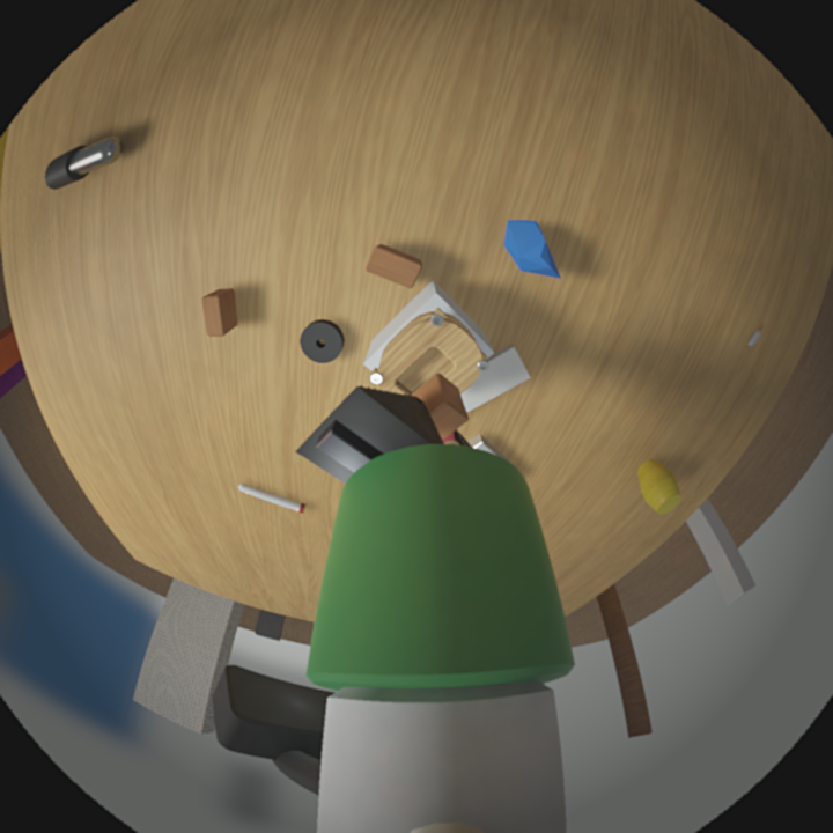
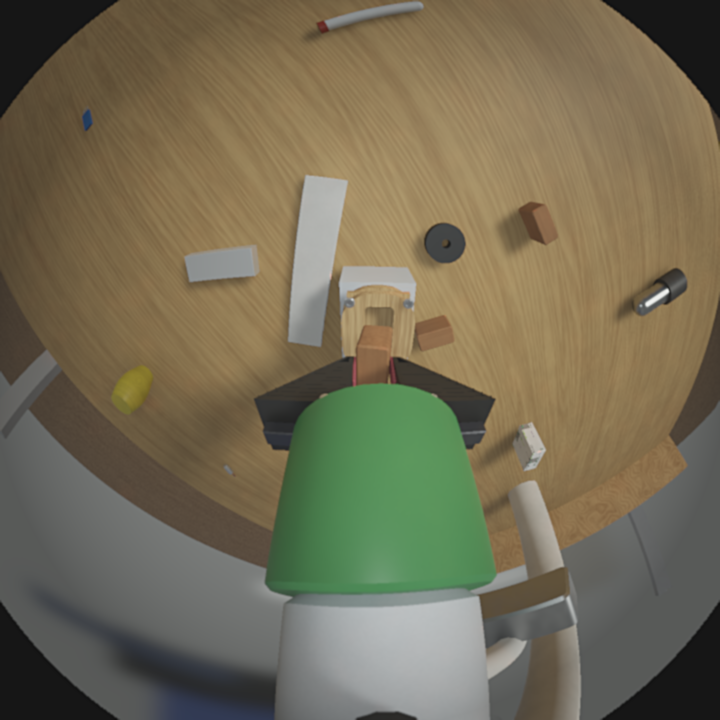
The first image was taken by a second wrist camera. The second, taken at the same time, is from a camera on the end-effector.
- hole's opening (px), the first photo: (424, 374)
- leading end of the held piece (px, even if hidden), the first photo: (426, 399)
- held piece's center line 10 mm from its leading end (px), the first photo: (429, 412)
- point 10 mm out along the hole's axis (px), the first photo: (425, 383)
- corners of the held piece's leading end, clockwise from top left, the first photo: (396, 408), (437, 372), (457, 389), (416, 422)
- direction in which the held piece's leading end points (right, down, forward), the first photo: [-0.11, -0.67, 0.74]
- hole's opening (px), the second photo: (377, 330)
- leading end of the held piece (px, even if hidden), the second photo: (377, 348)
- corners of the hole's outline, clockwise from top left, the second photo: (364, 308), (392, 308), (390, 350), (364, 350)
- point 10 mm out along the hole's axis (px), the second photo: (378, 338)
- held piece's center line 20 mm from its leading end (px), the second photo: (372, 369)
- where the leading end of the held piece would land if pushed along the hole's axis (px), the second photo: (375, 329)
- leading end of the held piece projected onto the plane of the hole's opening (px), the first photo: (425, 377)

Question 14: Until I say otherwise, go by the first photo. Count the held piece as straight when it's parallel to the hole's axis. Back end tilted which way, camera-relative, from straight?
Away from the camera.

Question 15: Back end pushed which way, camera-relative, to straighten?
Toward the camera.

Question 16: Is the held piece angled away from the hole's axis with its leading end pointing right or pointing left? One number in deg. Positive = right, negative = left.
-6

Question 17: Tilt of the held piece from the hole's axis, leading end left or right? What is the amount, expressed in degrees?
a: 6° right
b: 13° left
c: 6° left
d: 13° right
c

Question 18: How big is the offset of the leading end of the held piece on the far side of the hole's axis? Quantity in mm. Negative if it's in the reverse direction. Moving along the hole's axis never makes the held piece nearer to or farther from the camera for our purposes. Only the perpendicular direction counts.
1.7

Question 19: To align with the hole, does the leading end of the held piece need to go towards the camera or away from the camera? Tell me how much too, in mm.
towards, 1.7 mm

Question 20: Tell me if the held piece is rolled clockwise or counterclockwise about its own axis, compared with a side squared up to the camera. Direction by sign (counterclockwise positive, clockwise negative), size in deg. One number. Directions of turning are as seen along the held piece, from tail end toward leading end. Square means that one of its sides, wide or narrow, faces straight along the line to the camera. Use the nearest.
35
